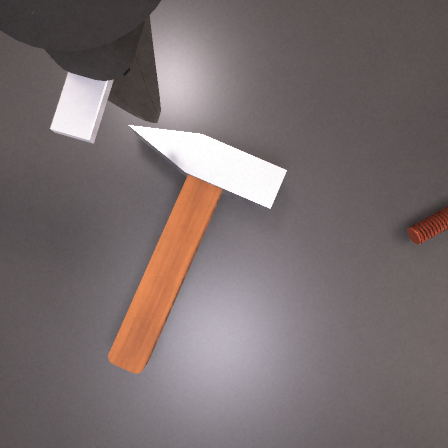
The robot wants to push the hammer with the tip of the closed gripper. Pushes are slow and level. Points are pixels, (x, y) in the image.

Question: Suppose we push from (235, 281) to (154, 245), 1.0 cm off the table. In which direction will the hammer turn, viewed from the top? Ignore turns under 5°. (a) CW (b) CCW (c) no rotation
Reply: a
